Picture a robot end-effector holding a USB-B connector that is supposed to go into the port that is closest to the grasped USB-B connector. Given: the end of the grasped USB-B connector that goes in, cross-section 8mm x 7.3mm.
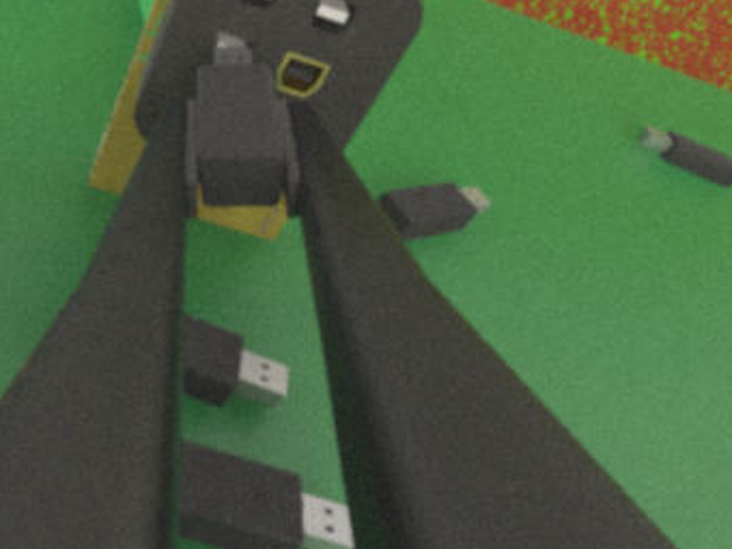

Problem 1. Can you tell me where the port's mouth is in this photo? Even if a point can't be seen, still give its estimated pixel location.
(230, 52)

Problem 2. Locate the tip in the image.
(231, 60)

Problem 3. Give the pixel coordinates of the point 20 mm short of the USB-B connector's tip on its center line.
(235, 105)

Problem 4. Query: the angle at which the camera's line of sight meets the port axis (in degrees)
30

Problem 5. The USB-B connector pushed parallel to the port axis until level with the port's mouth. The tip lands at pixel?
(231, 55)

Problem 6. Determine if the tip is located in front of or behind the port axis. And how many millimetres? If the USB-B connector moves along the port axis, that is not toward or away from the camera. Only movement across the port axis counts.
0.7 mm behind

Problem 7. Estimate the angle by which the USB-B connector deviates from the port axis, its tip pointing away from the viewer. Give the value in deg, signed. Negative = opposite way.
4

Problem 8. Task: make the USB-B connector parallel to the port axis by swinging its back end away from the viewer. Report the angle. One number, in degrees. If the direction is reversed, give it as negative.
4

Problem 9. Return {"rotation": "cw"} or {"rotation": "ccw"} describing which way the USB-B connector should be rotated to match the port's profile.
{"rotation": "cw"}

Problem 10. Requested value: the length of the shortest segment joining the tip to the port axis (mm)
0.8
